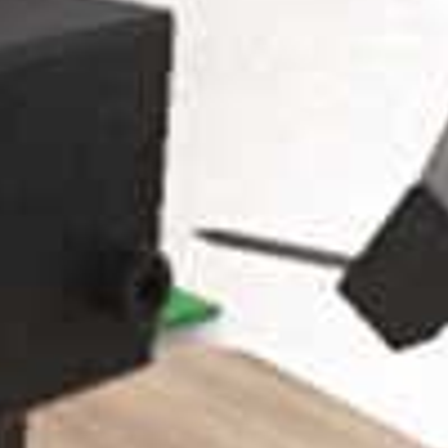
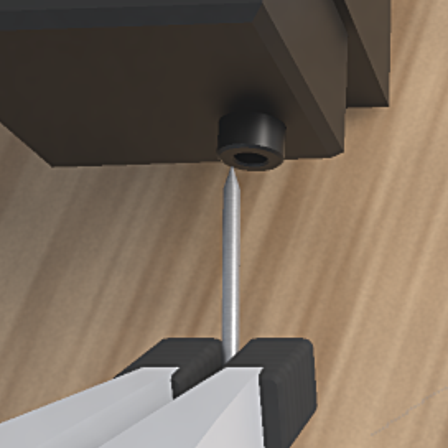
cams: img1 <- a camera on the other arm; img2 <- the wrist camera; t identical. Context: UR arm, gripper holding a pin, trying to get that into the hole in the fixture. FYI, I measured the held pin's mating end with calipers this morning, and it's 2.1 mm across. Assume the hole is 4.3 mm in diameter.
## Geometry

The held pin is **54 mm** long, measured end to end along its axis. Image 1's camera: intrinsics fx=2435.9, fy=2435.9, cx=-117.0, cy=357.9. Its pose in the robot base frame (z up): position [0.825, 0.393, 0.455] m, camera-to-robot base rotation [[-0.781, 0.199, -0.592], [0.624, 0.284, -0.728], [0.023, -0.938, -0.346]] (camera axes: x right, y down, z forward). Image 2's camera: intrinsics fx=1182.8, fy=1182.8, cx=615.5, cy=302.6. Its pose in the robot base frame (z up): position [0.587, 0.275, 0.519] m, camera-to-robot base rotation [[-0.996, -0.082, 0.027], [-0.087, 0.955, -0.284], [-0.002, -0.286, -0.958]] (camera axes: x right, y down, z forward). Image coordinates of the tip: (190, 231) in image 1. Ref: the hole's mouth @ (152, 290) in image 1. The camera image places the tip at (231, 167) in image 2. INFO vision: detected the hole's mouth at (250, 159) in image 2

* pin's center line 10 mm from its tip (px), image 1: (270, 247)
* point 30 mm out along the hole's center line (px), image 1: (384, 361)
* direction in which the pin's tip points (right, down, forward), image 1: [-0.76, -0.20, 0.62]
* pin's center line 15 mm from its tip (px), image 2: (231, 276)
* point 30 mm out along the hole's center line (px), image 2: (238, 374)
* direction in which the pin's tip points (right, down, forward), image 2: [-0.10, -0.94, 0.33]
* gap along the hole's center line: 4.5 mm
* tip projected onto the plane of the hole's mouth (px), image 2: (233, 135)
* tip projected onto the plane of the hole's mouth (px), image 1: (157, 222)
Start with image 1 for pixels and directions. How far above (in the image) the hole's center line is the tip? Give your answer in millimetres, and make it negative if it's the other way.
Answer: 7.3
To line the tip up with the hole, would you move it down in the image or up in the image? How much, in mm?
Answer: 7.3 mm down
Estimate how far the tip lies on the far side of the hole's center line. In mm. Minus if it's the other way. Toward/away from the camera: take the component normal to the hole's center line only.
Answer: -2.8
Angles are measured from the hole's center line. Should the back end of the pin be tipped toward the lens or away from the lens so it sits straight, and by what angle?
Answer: Toward the lens, 3°
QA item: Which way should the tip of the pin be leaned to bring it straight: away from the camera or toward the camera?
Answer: The tip should be leaned 3° away from the camera.
